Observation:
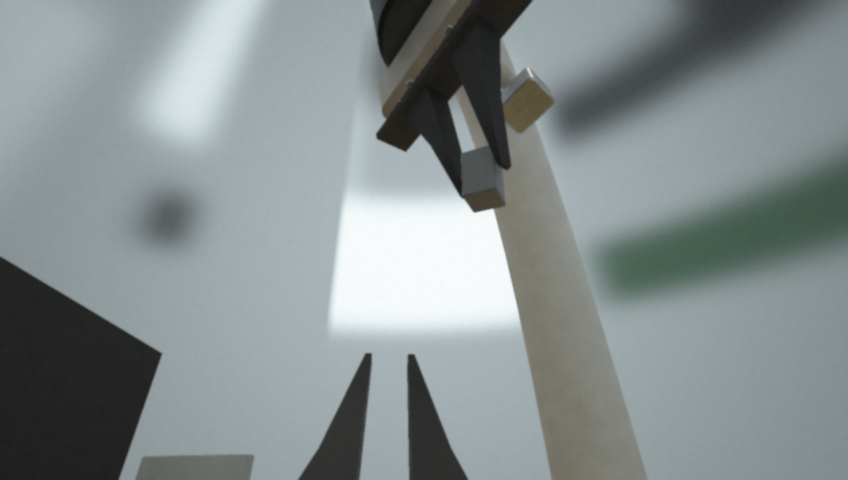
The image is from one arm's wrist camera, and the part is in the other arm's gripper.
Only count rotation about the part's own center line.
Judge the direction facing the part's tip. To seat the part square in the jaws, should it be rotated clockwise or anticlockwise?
Anticlockwise

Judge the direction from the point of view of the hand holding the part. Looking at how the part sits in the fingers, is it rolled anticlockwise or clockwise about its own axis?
Anticlockwise

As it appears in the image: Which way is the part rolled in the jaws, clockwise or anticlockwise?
Clockwise

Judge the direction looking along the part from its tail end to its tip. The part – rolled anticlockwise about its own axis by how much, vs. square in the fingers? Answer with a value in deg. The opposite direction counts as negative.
27
